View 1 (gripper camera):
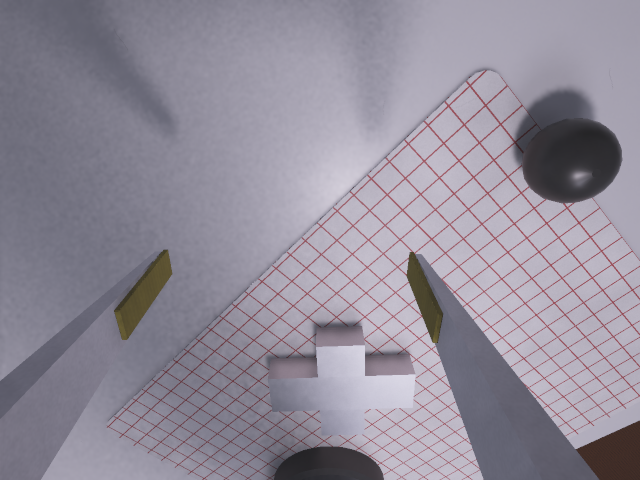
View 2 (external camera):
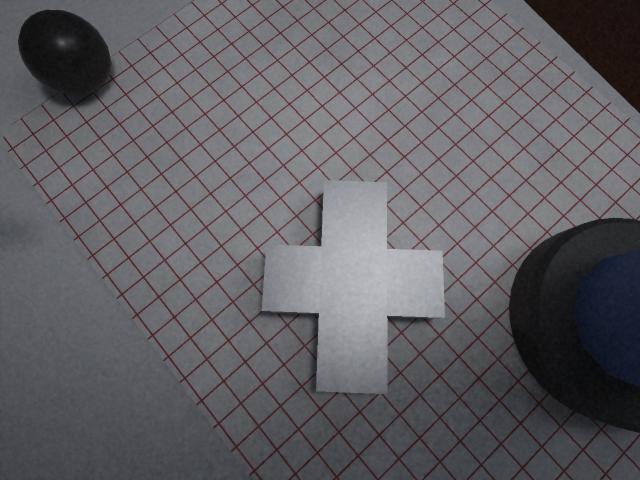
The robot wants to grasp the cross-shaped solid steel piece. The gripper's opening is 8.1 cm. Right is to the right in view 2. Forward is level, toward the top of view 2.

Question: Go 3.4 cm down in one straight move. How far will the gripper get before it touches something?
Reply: All the way
